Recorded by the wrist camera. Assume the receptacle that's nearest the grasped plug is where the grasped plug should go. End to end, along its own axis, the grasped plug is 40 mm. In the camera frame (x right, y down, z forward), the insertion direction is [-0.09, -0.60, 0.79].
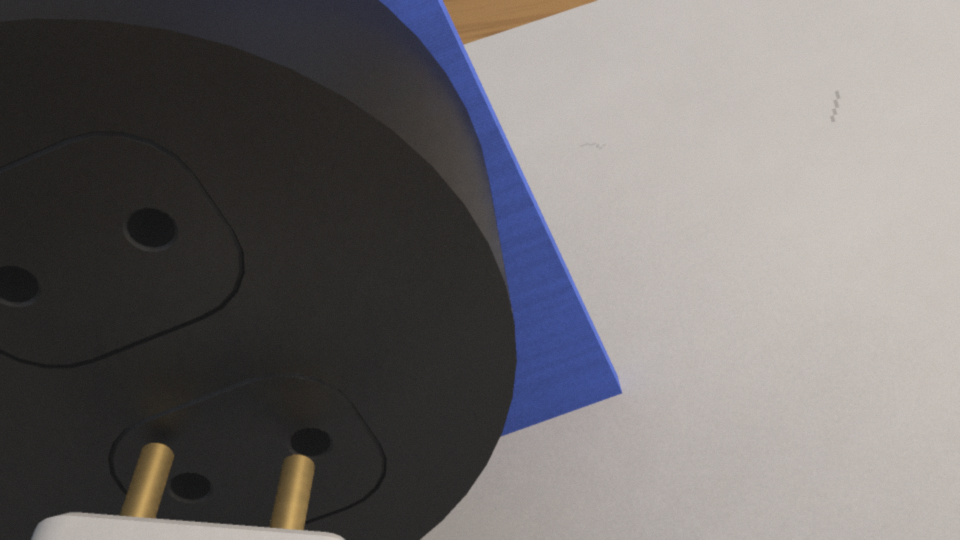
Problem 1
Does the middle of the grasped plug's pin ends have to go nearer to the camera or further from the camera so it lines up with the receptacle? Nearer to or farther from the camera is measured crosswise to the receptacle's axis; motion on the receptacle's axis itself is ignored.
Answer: further

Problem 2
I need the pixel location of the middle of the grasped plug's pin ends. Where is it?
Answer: [229, 456]

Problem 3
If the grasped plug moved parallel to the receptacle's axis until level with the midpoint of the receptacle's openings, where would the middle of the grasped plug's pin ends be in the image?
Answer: [230, 441]

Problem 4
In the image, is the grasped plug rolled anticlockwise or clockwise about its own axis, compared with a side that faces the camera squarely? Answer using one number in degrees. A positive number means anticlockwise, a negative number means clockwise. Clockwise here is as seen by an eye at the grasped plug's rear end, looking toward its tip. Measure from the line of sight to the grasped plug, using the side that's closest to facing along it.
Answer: 12

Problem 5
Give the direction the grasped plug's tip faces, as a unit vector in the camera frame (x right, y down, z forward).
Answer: [0.03, -0.65, 0.76]

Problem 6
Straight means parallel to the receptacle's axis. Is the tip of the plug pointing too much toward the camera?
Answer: Yes

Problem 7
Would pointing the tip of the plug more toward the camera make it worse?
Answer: Yes

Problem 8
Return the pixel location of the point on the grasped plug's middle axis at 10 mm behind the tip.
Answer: [213, 516]

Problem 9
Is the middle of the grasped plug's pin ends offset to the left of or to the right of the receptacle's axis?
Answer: left

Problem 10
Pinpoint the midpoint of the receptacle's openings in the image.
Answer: [249, 466]

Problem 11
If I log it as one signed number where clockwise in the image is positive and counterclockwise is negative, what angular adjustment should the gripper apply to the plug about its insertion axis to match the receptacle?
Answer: -28°

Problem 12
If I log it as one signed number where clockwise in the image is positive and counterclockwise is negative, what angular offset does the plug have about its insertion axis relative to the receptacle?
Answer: 28°

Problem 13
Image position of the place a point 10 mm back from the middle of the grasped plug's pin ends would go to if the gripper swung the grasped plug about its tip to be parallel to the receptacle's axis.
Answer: [222, 513]
